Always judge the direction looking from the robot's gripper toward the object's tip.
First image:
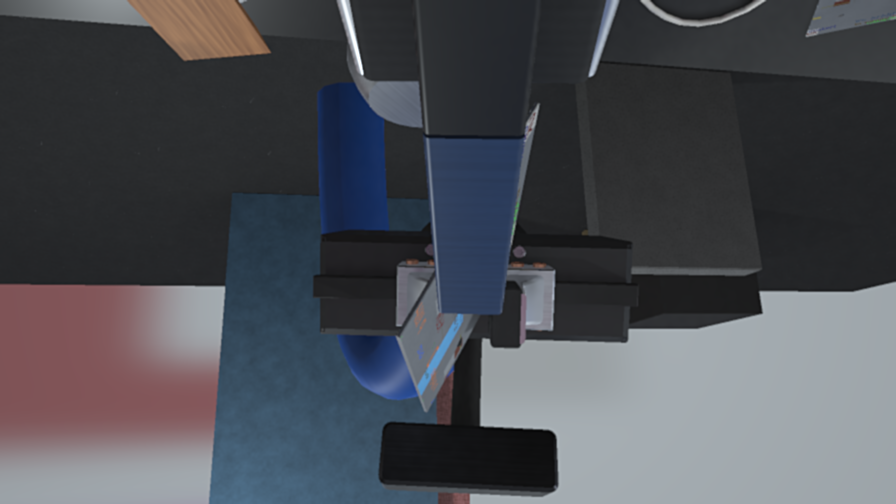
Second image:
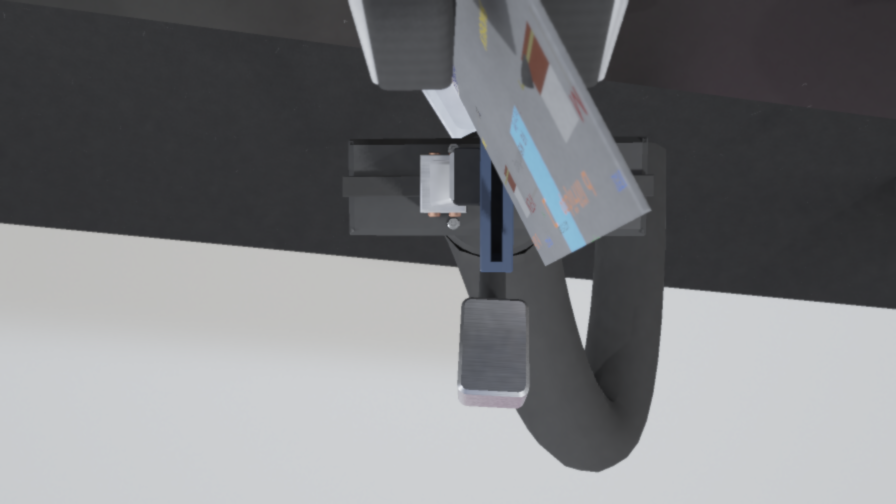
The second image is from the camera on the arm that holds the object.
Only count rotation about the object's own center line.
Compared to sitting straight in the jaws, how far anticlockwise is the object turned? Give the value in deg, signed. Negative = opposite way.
27
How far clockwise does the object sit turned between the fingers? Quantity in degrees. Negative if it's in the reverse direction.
-27
